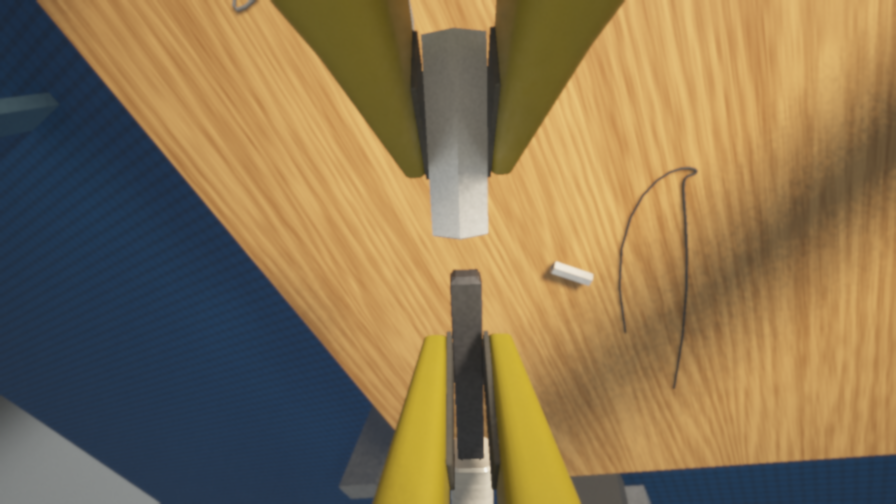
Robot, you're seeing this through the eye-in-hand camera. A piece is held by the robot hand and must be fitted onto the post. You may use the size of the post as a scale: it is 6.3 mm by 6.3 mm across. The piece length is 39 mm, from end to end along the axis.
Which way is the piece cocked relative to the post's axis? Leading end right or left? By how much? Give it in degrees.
0°

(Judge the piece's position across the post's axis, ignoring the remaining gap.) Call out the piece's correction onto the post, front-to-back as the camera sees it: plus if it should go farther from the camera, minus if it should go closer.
-11.7 mm

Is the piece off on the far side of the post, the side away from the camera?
Yes

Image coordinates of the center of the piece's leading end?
(460,231)

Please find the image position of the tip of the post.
(465,272)

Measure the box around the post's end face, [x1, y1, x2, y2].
[452, 267, 479, 278]

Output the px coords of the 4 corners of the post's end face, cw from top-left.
(452,268), (477,267), (479,277), (452,278)

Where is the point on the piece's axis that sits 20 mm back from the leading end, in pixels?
(457,139)

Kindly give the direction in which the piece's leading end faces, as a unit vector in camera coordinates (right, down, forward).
[0.04, 0.94, 0.33]

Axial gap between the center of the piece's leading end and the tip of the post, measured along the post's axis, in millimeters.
5.6 mm

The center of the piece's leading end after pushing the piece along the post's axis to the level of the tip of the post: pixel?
(460,254)

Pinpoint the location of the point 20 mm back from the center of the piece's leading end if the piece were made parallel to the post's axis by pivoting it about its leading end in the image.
(456,139)
